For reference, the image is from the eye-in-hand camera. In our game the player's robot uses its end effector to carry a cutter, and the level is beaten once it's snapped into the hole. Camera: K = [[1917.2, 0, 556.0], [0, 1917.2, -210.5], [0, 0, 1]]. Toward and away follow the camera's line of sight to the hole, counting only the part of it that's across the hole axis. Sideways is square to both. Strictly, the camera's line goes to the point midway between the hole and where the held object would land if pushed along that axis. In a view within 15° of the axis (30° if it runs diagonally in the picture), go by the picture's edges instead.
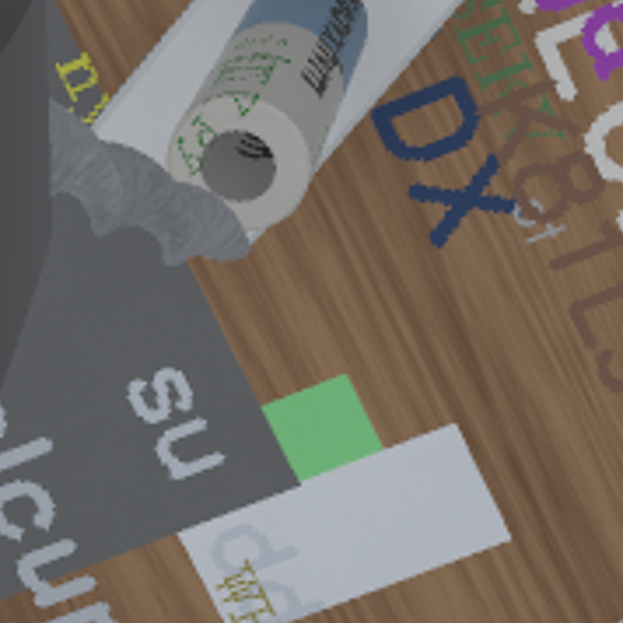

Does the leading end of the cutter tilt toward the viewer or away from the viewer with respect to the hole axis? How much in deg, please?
28.4° away

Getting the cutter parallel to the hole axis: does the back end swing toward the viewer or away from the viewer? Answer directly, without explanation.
Away

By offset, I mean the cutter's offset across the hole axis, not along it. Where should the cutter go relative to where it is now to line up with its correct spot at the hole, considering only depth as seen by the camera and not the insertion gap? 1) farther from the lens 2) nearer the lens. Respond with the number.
2

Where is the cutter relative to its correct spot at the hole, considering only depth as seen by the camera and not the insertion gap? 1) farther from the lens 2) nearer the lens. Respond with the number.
1
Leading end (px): (213, 240)
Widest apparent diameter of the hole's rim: 77 px
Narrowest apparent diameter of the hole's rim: 71 px
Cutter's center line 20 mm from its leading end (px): (143, 205)
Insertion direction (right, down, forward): [0.04, -0.21, 0.98]
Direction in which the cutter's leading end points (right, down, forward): [0.12, 0.36, 0.92]
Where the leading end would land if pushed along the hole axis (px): (236, 193)
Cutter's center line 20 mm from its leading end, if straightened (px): (161, 348)
